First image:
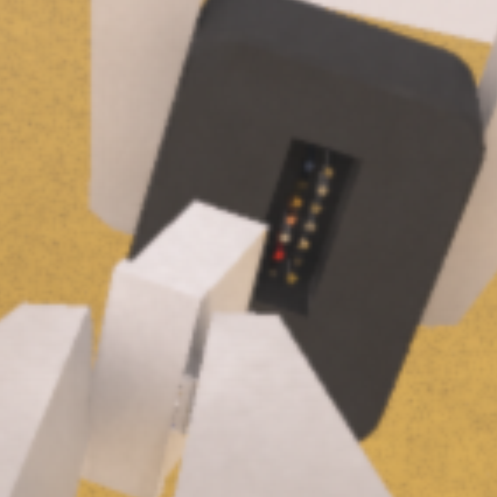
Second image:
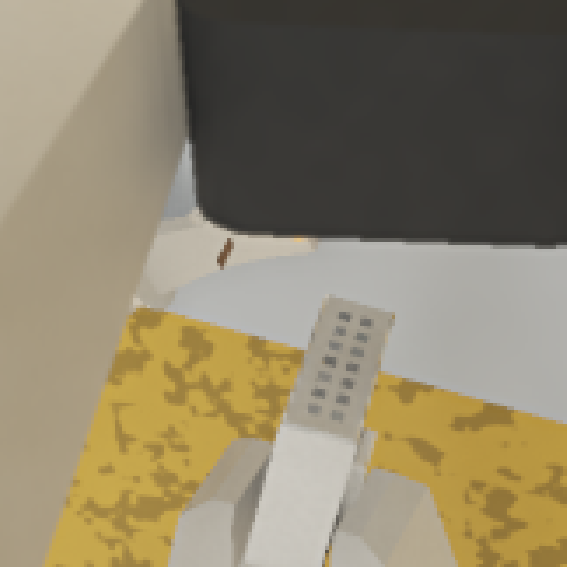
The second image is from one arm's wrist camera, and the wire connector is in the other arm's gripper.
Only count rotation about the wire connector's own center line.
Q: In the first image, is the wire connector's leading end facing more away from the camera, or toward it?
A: Away
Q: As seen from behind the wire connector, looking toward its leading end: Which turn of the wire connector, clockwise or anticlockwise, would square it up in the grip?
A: Anticlockwise
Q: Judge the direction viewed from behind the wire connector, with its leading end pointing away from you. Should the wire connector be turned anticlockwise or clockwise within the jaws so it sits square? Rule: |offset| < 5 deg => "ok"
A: Anticlockwise
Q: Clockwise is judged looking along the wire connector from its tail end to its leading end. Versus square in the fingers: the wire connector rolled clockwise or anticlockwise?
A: Clockwise
